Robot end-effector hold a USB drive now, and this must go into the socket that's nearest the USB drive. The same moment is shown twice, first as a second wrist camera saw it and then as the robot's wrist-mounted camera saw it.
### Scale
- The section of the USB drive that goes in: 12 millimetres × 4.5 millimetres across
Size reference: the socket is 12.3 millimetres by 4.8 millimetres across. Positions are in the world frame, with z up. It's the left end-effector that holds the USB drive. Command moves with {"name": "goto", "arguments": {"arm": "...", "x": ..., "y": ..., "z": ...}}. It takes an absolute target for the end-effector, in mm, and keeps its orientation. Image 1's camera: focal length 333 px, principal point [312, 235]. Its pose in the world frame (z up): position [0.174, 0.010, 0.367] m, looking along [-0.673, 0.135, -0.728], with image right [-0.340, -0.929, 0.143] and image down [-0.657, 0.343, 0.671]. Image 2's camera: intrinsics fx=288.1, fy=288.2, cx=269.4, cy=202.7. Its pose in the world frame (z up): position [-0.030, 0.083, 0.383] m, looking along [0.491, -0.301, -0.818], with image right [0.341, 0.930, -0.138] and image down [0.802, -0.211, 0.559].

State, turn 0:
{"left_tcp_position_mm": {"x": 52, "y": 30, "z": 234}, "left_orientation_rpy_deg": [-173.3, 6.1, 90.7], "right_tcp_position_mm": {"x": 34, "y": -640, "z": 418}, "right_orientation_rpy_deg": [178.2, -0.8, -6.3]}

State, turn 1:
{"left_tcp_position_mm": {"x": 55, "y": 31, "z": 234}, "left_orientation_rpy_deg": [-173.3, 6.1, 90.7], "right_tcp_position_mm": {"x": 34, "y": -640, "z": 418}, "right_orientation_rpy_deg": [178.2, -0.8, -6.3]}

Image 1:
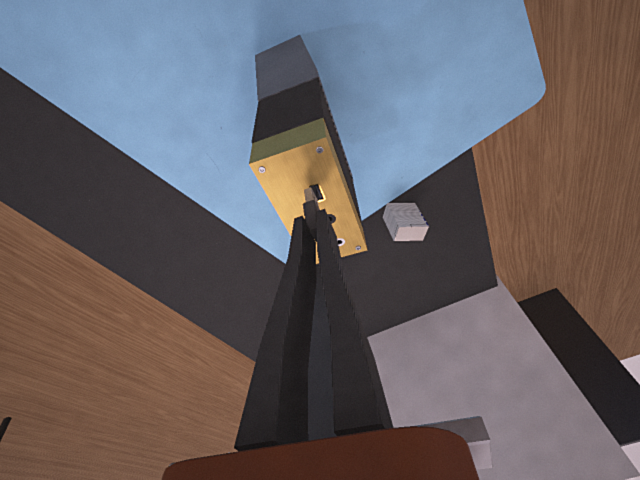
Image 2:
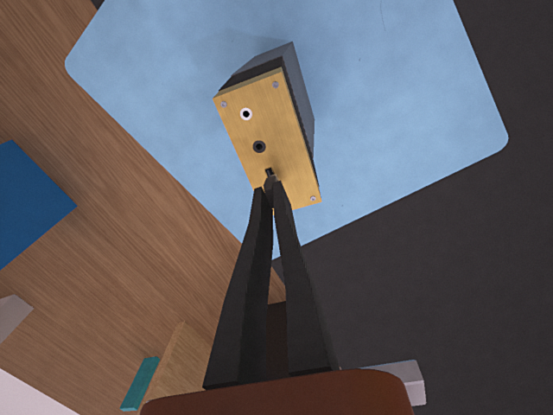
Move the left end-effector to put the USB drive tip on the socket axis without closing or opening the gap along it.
{"name": "goto", "arguments": {"arm": "left", "x": 51, "y": 28, "z": 234}}
